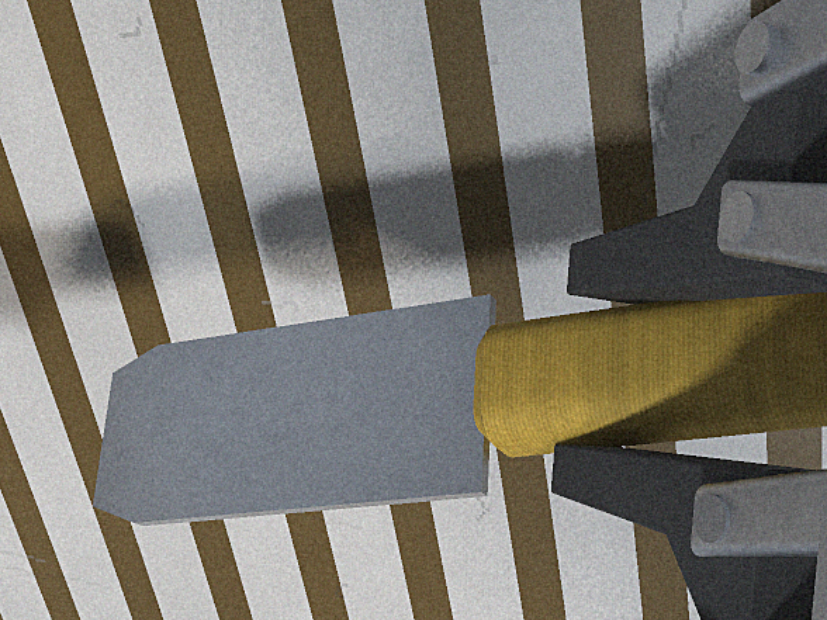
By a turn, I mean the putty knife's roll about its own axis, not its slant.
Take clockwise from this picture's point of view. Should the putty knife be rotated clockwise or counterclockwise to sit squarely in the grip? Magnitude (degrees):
Counterclockwise, 18°

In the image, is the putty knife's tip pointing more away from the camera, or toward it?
Away
